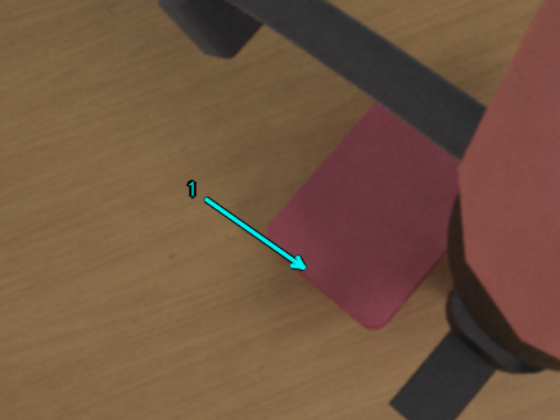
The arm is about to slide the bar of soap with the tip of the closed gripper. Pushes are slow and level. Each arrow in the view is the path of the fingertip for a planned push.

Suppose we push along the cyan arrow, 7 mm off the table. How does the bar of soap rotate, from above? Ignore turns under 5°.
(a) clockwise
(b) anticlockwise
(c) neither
b
